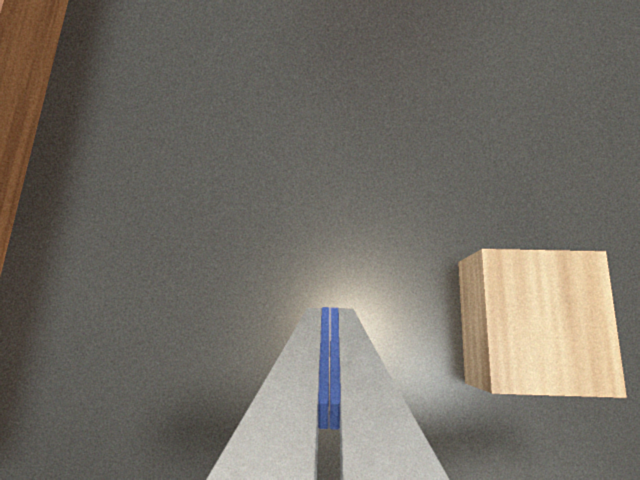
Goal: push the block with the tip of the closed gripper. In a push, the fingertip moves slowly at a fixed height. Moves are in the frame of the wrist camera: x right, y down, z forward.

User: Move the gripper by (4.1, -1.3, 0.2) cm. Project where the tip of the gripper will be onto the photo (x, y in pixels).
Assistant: (496, 266)

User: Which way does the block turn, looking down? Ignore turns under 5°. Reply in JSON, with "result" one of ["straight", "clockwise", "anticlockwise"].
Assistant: {"result": "clockwise"}
